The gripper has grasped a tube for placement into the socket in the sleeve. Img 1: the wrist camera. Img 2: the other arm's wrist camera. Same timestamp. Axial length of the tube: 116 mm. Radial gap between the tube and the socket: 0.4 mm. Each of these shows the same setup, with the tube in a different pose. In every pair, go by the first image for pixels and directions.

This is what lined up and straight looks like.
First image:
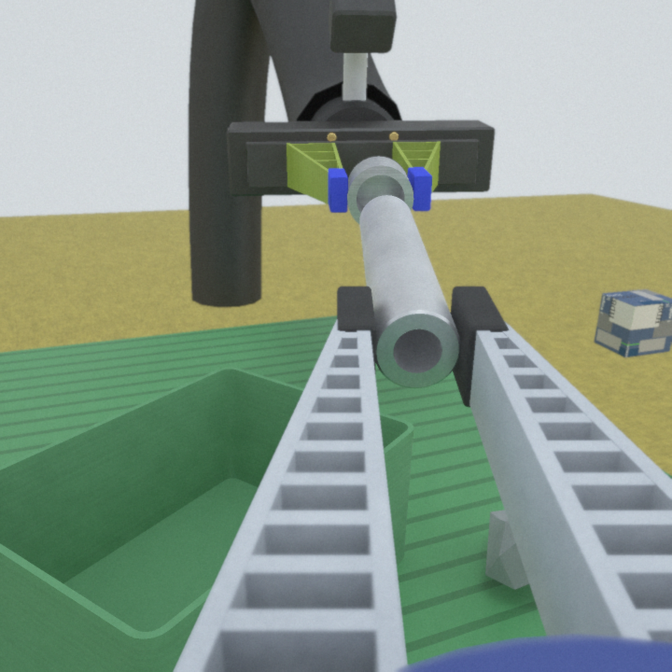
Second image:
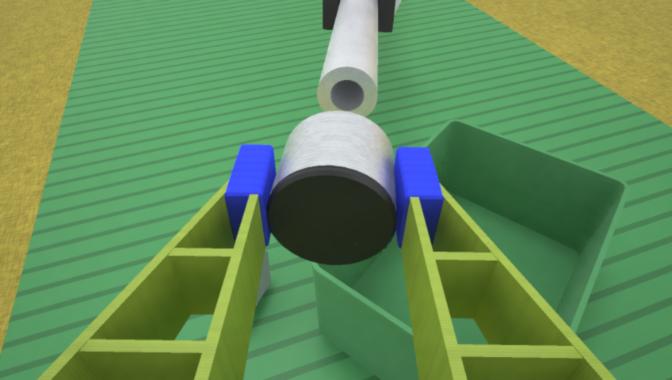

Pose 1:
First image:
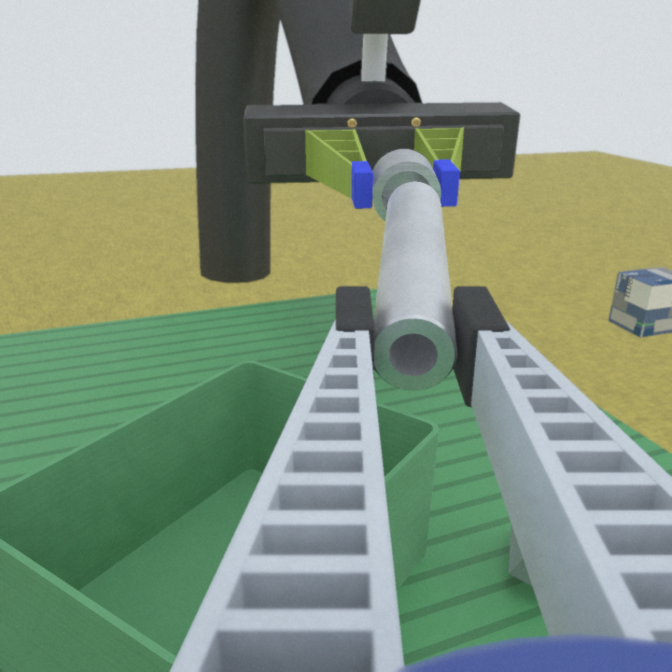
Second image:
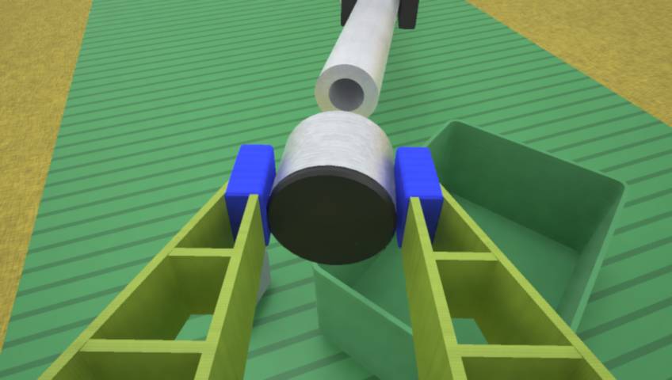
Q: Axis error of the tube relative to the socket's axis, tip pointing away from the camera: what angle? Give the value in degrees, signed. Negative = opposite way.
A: 2.3

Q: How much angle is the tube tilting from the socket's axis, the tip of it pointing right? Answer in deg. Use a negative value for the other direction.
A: 5.3

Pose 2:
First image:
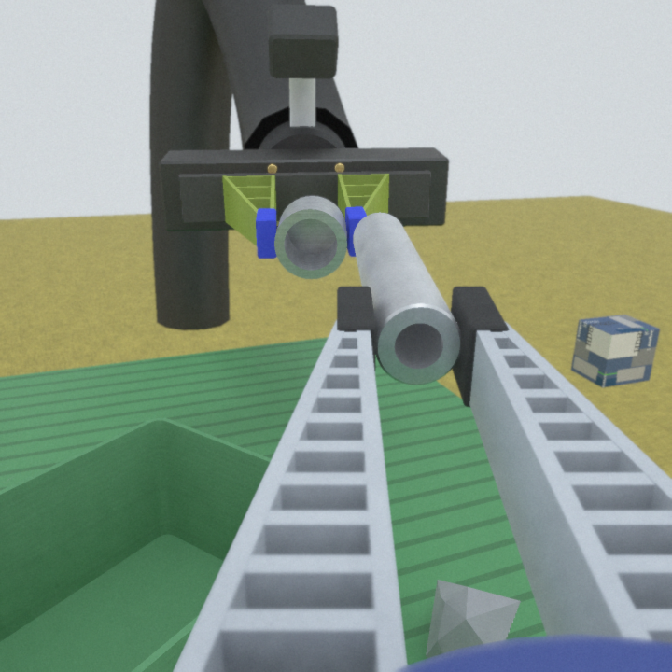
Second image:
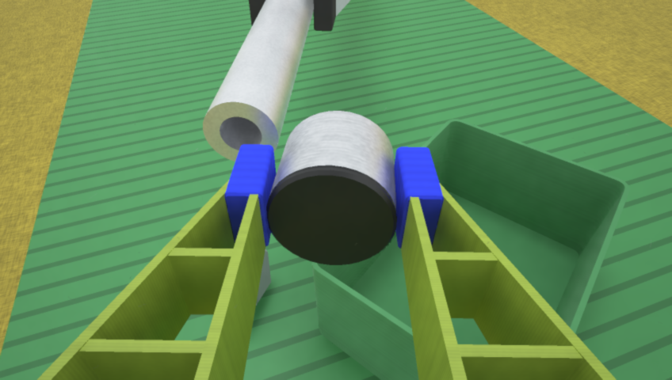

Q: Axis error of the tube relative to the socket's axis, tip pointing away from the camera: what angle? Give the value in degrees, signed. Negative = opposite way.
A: 4.0

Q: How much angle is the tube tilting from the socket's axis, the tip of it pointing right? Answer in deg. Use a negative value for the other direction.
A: -1.5

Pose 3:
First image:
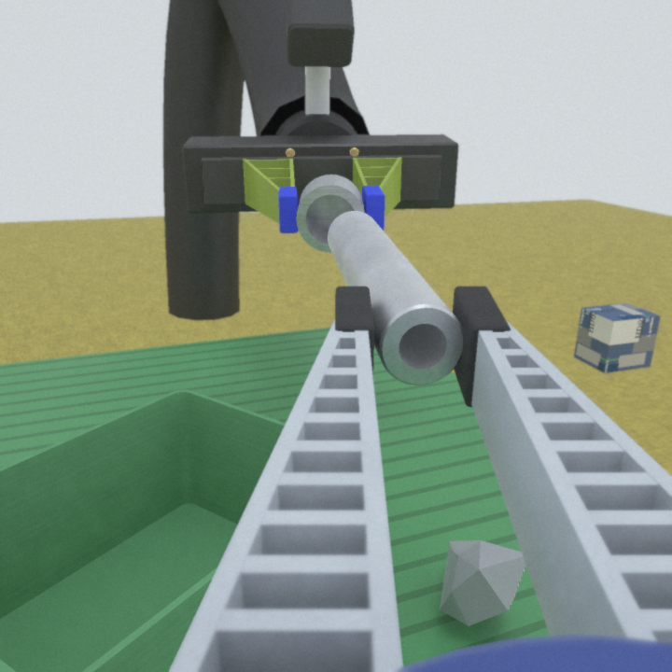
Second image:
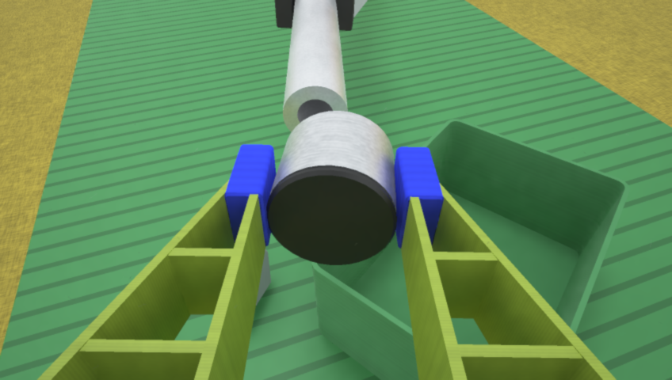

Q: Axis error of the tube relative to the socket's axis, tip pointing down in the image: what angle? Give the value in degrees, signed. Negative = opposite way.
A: 3.1

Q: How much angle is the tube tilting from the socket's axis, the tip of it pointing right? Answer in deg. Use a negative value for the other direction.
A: -6.8
